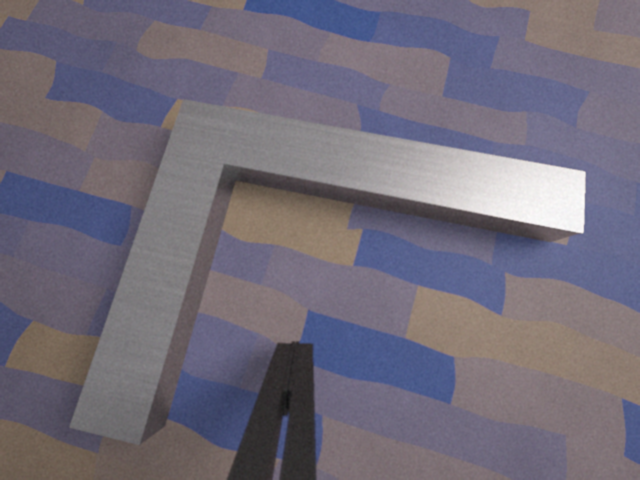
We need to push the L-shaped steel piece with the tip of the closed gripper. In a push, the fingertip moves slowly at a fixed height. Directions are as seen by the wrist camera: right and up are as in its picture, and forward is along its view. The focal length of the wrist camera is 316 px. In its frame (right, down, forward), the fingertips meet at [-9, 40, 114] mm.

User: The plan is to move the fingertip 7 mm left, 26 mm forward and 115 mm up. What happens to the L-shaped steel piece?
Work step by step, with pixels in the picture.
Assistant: The push goes from [295, 352] to [284, 71].
In the picture, it goes mostly up.
The center of mass is at [293, 213].
The push's line passes through the center of mass.
Pushing up, through the center of mass, slides it with almost no turn.
Answer: It slides along with almost no turn.

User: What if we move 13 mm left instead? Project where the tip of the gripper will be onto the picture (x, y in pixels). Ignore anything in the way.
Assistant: [258, 352]
